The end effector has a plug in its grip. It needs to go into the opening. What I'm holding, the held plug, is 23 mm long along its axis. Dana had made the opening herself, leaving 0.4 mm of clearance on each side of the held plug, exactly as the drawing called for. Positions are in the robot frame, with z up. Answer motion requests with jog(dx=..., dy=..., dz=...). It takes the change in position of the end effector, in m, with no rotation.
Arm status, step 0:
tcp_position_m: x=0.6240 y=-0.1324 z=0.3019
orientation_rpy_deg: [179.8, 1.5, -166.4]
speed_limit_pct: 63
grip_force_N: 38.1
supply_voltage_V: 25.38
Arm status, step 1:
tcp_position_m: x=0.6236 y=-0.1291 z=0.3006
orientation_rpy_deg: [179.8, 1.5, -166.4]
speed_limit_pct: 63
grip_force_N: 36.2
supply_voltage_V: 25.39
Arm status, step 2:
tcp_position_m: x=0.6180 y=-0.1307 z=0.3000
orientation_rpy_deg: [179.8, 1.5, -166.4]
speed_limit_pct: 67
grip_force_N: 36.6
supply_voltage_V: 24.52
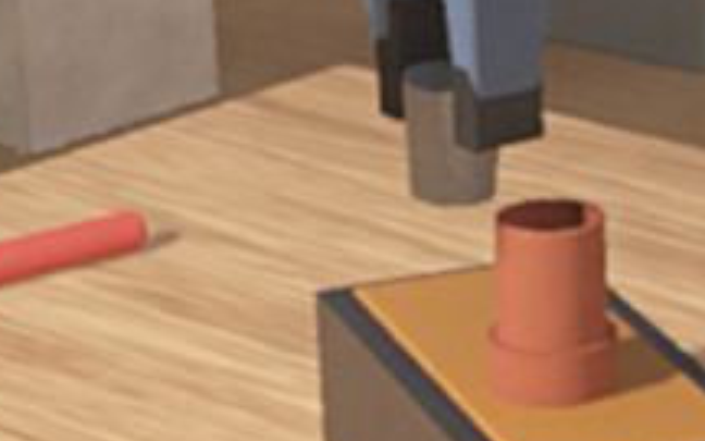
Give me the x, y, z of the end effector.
x=0.6180 y=-0.1307 z=0.3000
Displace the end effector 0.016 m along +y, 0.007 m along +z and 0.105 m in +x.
jog(dx=0.1050, dy=0.0160, dz=0.0070)
